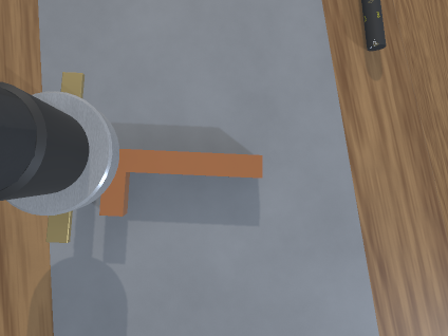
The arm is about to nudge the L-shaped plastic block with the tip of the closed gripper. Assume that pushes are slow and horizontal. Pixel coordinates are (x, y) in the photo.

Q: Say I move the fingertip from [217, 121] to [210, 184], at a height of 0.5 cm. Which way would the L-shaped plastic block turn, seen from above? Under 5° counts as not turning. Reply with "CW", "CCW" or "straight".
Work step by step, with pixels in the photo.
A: In the photo, it goes mostly down.
The center of mass is at [168, 169].
The push's line passes right of the center of mass.
Pushing down, right of the center of mass, turns it clockwise.
Answer: CW
